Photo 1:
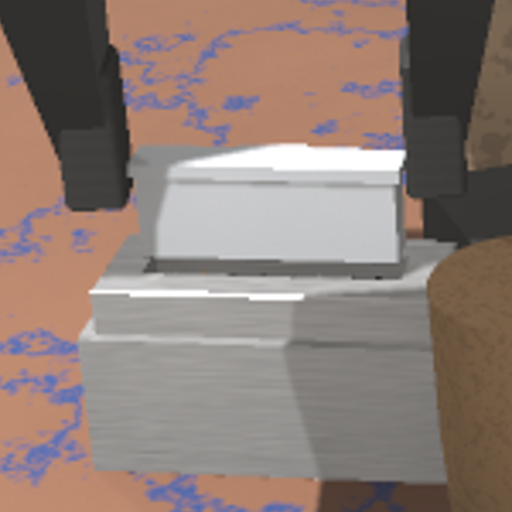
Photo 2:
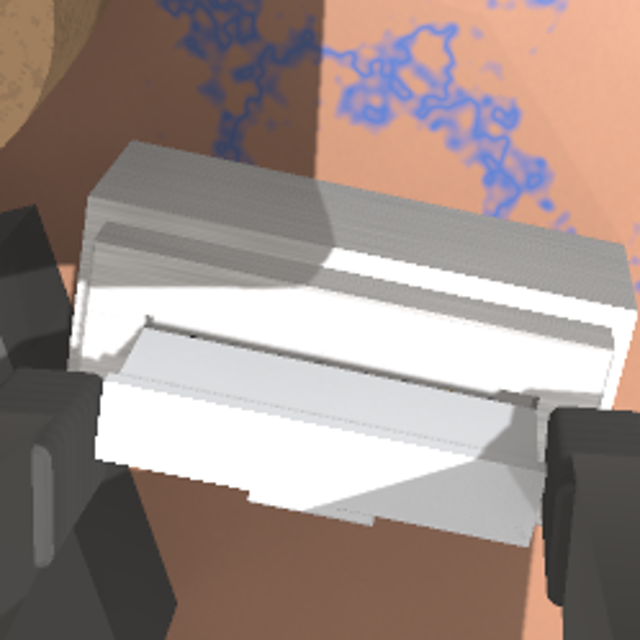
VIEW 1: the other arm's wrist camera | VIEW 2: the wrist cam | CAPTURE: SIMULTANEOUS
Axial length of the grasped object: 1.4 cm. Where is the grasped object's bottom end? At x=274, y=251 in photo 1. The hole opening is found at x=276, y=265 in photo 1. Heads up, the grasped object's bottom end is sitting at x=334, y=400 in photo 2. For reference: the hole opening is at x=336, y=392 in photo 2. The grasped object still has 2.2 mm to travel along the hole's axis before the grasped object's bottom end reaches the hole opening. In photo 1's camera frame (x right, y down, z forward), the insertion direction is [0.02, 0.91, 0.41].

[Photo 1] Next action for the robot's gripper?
It's lined up and straight, so push it straight in.
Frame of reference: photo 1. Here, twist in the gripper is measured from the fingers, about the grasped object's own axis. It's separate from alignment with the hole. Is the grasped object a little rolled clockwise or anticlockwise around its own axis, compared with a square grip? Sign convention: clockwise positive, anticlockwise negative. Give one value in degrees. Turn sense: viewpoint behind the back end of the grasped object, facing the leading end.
+8
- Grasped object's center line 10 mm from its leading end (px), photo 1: x=269, y=187
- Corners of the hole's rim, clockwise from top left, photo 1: x=155, y=250, x=409, y=257, x=401, y=280, x=141, y=273
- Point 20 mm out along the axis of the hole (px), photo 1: x=265, y=135
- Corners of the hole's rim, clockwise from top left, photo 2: x=145, y=314, x=539, y=397, x=521, y=467, x=135, y=387
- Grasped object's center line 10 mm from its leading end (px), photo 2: x=324, y=444
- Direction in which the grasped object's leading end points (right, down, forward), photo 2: [0.06, -0.45, 0.89]
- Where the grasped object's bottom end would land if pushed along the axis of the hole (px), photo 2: x=336, y=392
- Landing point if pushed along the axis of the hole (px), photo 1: x=276, y=265
